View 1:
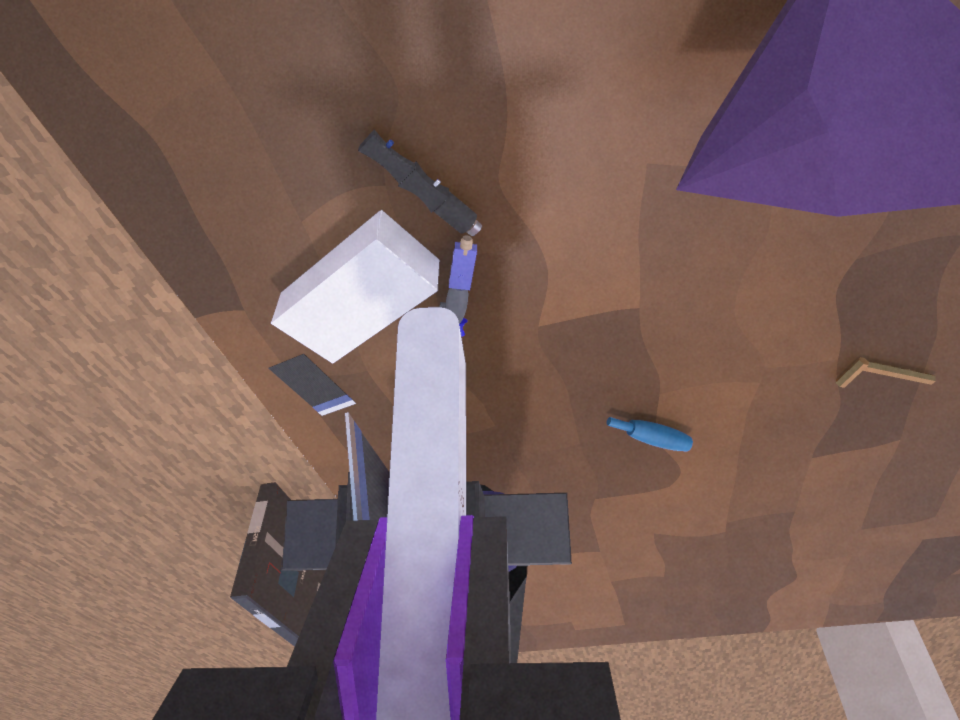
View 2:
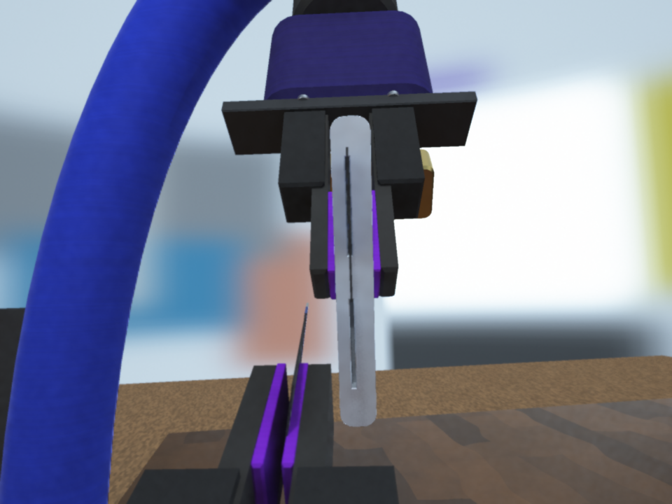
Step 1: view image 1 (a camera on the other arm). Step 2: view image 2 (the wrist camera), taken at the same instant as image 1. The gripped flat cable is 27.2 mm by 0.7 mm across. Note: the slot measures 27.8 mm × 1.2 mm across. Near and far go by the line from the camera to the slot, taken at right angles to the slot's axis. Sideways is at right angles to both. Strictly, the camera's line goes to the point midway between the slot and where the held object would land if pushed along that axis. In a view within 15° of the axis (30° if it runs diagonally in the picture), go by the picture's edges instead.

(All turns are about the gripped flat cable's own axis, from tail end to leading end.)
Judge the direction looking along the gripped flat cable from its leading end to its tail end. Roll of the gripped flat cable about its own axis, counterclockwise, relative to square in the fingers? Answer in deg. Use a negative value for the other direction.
9.4
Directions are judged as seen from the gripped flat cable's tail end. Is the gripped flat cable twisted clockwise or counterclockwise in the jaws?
clockwise
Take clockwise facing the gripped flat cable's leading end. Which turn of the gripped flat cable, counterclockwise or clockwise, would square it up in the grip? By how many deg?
clockwise, 9.4 degrees
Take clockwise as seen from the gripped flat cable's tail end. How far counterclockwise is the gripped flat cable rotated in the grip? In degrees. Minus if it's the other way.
-9.4
